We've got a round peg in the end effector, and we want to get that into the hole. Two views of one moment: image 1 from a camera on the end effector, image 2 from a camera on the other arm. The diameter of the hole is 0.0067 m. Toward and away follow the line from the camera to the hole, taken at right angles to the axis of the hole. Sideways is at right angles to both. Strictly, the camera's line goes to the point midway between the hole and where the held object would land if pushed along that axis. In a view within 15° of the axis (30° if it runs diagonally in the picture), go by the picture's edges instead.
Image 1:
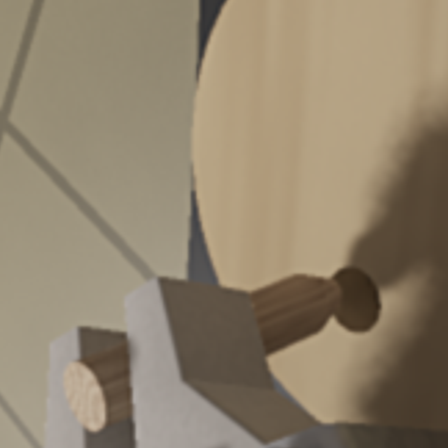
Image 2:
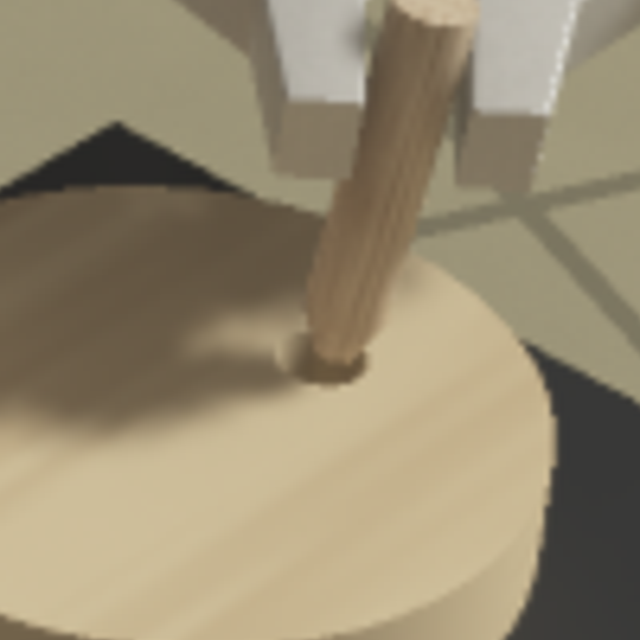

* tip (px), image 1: (331, 292)
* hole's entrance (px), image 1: (353, 300)
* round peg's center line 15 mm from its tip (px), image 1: (214, 342)
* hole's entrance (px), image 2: (322, 358)
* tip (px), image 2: (333, 350)
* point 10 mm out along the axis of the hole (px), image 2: (336, 241)
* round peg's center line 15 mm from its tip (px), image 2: (384, 175)
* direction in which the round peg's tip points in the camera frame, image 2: [-0.18, 0.74, 0.64]
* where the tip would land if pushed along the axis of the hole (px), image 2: (330, 371)
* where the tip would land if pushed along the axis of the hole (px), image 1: (342, 287)
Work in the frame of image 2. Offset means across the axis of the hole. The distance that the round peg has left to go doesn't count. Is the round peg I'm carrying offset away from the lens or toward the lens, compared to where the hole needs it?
It's offset toward the lens.
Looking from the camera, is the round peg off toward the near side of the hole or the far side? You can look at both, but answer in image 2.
Near side
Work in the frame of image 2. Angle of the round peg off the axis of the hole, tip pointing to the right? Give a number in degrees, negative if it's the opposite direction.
-7.8
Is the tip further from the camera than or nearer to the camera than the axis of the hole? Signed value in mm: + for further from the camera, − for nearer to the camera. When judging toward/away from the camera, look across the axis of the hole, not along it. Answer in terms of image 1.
+1
